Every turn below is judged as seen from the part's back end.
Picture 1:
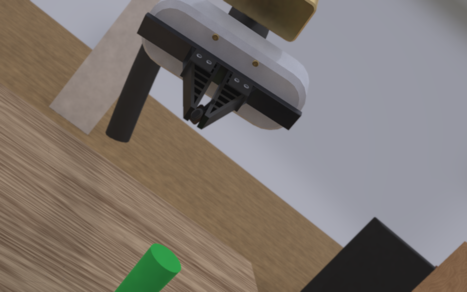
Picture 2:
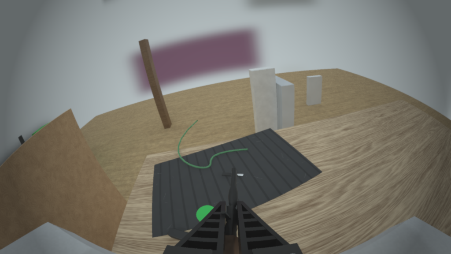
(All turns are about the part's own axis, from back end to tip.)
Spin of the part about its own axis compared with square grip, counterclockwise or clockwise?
counterclockwise
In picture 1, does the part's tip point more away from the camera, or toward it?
toward
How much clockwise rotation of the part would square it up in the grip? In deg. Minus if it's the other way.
18
